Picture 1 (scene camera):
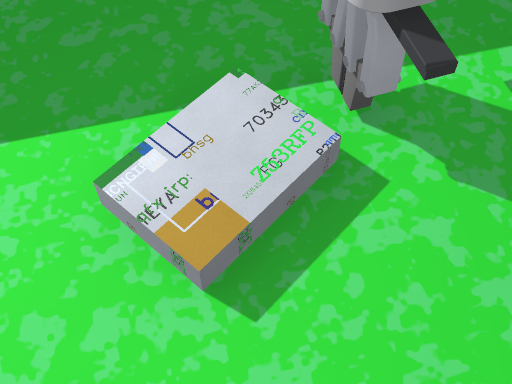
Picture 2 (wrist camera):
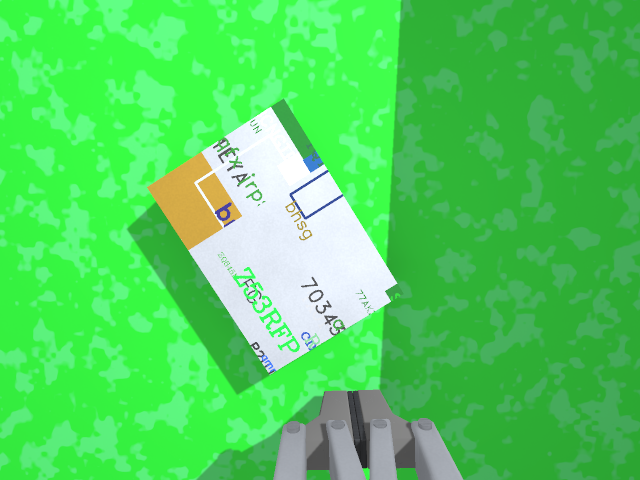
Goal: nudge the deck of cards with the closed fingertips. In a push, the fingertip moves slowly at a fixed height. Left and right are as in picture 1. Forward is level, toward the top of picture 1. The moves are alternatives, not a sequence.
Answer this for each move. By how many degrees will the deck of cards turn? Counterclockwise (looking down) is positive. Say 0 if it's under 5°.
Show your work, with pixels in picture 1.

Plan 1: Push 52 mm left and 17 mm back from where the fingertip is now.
Center of mass: (220, 170)
Path: (350, 89) to (236, 118)
Looking along the push, its line passes 27 mm right of the center of mass.
Pushing on the right turns it counterclockwise.
Answer: 11

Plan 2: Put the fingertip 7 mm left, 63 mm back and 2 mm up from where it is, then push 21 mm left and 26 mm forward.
Center of mass: (220, 170)
Path: (346, 203) to (293, 152)
Looking along the push, its line passes 30 mm right of the center of mass.
Pushing on the right turns it counterclockwise.
Answer: 29

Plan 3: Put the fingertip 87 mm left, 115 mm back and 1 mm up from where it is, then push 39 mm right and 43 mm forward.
Center of mass: (220, 170)
Path: (134, 328) to (244, 223)
Looking along the push, its line passes 24 mm right of the center of mass.
Pushing on the right turns it counterclockwise.
Answer: 18

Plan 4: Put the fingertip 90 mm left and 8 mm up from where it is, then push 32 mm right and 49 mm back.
Center of mass: (220, 170)
Path: (152, 78) to (220, 167)
Looking along the push, its line passes 1 mm right of the center of mass.
That leaves almost no lever to turn it.
Answer: 0
